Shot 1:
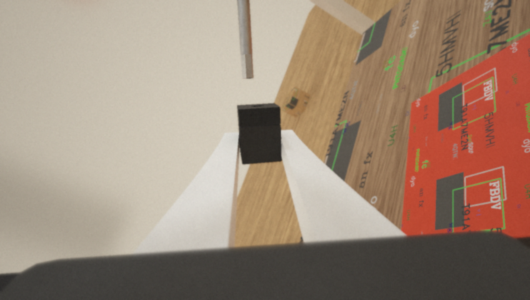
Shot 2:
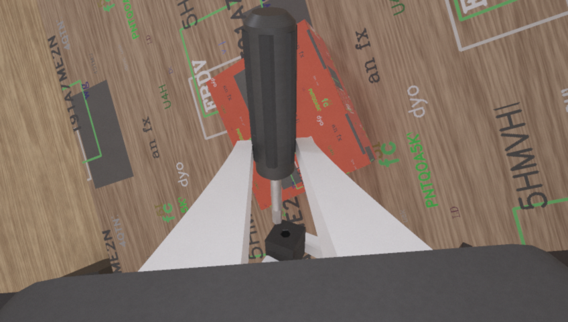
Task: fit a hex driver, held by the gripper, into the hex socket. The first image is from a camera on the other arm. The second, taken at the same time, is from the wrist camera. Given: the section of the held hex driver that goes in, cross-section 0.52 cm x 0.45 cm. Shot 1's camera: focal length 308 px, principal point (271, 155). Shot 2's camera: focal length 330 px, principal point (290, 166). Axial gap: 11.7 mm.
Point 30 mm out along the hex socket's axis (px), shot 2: (284, 193)
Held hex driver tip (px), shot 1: (248, 78)
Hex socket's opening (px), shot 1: (257, 105)

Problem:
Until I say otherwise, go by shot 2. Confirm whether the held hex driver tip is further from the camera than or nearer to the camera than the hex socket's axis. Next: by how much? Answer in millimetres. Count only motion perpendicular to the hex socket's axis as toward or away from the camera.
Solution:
2 mm nearer

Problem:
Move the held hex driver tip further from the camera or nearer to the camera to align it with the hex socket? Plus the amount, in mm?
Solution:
2 mm further
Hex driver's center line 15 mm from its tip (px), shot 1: (245, 42)

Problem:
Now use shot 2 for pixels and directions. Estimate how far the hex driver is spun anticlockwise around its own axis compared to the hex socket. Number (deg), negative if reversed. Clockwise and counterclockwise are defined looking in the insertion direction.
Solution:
+11

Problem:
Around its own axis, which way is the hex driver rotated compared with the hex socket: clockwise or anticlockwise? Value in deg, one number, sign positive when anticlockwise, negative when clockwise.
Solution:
+11
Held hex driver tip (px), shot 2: (277, 221)
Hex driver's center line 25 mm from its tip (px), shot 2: (276, 185)
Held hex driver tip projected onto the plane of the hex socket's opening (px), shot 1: (249, 105)
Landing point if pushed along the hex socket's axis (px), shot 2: (277, 235)
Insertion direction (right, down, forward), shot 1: [0.04, 0.96, 0.27]
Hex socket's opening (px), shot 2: (285, 233)
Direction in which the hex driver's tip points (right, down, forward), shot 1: [0.04, 0.96, 0.27]
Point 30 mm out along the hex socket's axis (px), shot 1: (253, 32)
